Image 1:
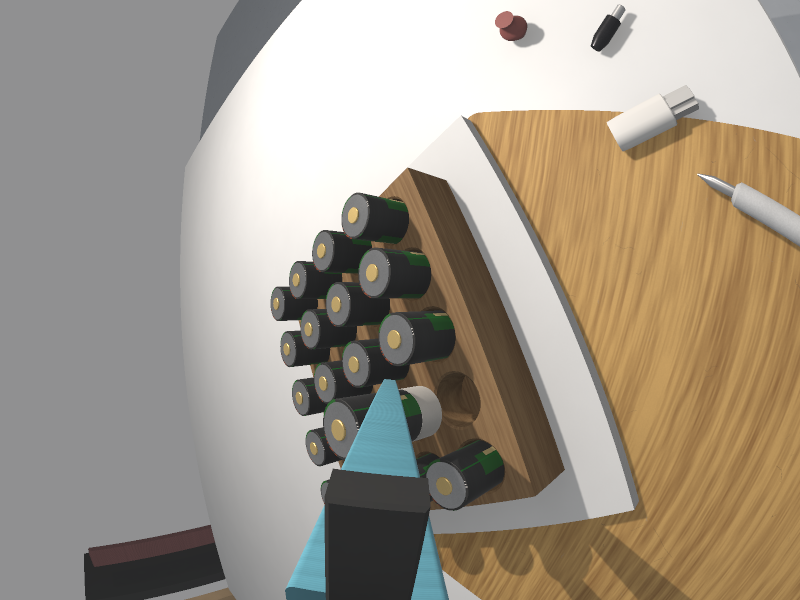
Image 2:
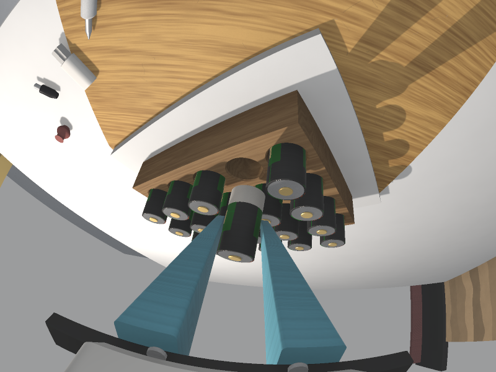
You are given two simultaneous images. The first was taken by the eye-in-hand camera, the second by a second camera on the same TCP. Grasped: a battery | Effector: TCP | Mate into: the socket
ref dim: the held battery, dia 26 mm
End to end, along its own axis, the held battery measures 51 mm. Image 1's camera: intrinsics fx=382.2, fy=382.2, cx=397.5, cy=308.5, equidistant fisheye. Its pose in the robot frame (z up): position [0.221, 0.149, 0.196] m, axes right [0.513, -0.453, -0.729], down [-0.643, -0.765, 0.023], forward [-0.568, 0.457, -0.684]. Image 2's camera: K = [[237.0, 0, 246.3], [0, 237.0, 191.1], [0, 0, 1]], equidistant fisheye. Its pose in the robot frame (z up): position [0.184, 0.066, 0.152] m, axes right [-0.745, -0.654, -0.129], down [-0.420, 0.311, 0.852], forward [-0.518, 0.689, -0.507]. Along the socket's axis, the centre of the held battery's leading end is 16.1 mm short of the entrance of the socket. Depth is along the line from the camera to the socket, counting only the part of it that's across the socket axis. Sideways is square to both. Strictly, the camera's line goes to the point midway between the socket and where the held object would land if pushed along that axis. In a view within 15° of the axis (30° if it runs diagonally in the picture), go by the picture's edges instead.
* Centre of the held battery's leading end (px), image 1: (422, 411)
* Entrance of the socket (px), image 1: (456, 400)
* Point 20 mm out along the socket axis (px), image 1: (429, 409)
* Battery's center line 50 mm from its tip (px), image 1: (339, 429)
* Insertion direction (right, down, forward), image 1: [0.73, -0.02, 0.68]
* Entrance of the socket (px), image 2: (244, 170)
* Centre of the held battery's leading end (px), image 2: (248, 194)
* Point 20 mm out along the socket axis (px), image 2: (241, 192)
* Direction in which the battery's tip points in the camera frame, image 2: [0.18, -0.84, 0.52]
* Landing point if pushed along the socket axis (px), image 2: (250, 176)
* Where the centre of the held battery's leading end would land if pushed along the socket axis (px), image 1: (443, 404)

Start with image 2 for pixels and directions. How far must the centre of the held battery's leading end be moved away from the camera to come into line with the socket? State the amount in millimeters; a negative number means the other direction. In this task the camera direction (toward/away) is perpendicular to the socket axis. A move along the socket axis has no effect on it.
-7.7

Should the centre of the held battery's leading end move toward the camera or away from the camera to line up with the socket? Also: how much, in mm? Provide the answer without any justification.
Toward, 7.7 mm

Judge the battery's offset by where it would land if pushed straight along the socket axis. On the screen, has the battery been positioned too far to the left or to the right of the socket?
It has been positioned too far to the right.

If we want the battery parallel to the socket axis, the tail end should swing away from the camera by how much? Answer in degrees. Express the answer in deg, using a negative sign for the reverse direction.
1

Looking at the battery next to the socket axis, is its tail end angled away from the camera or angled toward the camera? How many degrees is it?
Toward, 1 degree

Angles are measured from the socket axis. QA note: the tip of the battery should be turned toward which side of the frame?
Left
